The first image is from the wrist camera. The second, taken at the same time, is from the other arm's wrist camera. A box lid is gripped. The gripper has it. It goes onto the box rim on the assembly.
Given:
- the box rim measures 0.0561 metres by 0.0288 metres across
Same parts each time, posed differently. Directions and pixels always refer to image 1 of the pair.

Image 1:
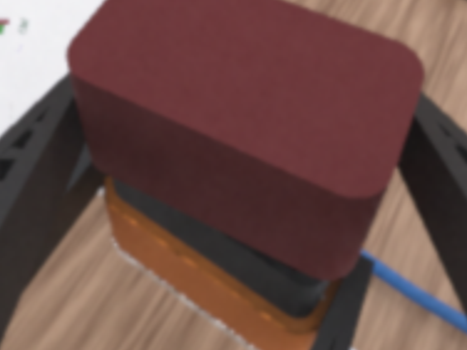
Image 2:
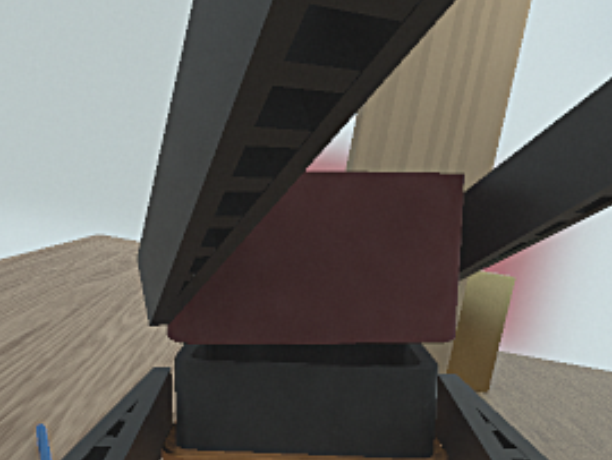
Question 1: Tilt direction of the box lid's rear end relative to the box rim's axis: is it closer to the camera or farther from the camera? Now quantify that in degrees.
0 deg

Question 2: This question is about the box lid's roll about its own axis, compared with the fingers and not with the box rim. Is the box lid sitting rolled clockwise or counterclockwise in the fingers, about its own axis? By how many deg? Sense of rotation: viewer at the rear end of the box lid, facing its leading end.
25 deg clockwise

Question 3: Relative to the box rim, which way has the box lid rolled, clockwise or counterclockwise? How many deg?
8 deg counterclockwise

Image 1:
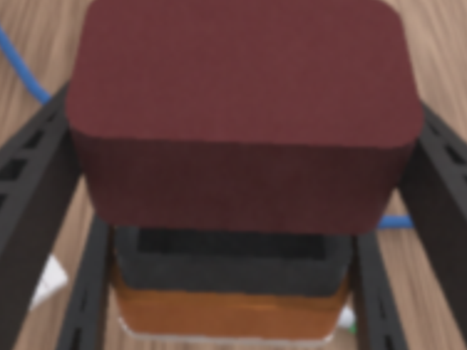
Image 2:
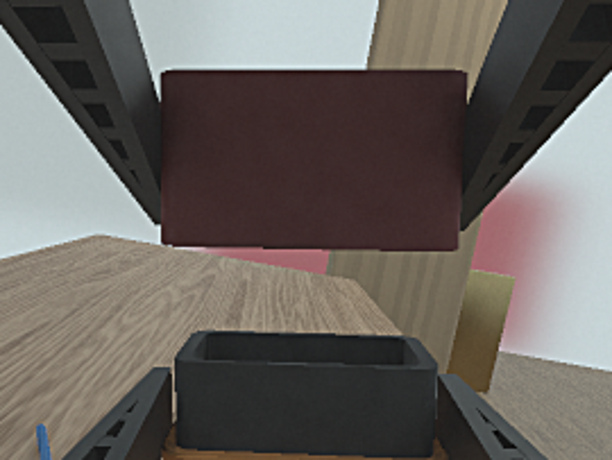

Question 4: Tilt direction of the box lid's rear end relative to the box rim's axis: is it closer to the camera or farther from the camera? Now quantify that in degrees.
0 deg

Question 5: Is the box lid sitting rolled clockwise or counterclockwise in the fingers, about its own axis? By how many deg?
0 deg

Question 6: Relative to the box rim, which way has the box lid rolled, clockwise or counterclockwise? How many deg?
0 deg

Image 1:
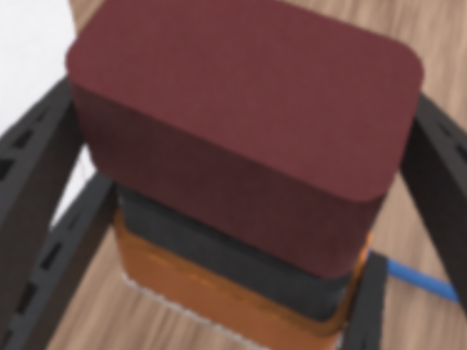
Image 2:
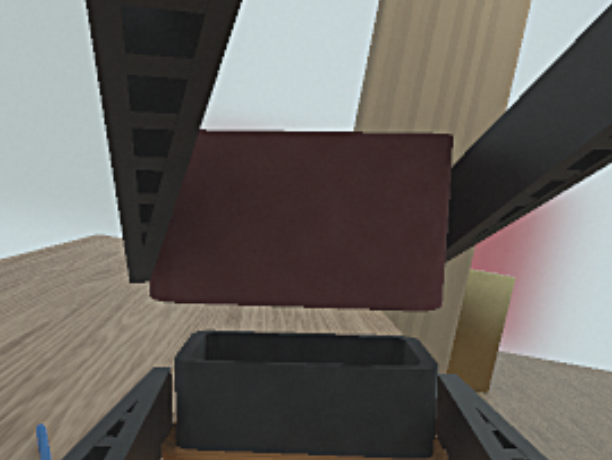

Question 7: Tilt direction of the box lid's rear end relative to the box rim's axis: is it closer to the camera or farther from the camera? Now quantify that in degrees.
1 deg closer

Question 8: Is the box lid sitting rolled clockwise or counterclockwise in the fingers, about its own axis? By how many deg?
23 deg clockwise

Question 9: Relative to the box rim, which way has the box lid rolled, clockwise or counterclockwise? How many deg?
0 deg

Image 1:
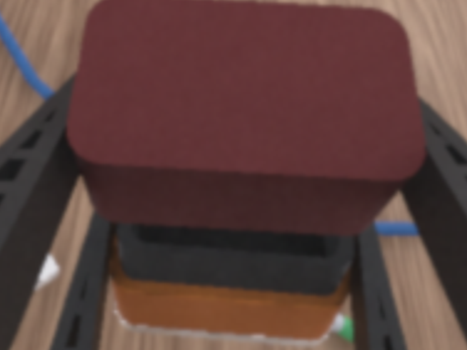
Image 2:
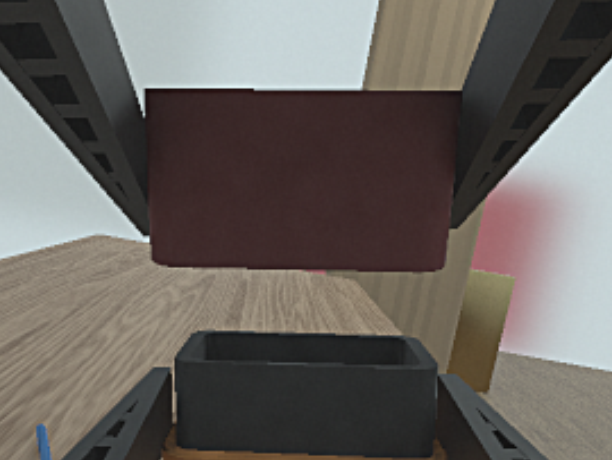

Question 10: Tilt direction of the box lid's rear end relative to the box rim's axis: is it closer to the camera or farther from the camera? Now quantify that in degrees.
9 deg closer

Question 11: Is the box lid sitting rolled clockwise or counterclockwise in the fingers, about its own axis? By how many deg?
0 deg

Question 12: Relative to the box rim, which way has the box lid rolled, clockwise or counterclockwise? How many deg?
2 deg counterclockwise
